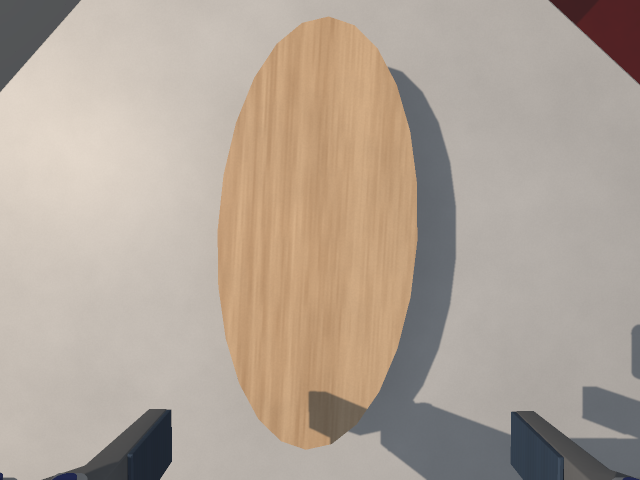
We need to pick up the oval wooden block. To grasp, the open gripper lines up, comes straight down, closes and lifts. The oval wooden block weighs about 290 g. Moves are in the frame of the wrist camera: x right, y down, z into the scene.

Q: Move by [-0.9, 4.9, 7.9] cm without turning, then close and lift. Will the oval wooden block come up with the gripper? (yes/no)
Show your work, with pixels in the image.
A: Open fingertips: [210, 460] and [415, 462]
Their height above the table: 2.2 cm
Way in: clear.
Between the pads: nothing. They close 0.6 cm to the side of it.
Answer: no

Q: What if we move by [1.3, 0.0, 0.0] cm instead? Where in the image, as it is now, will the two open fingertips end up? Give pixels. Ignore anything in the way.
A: [217, 435] and [556, 437]

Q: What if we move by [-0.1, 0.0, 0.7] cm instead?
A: [178, 424] and [497, 426]
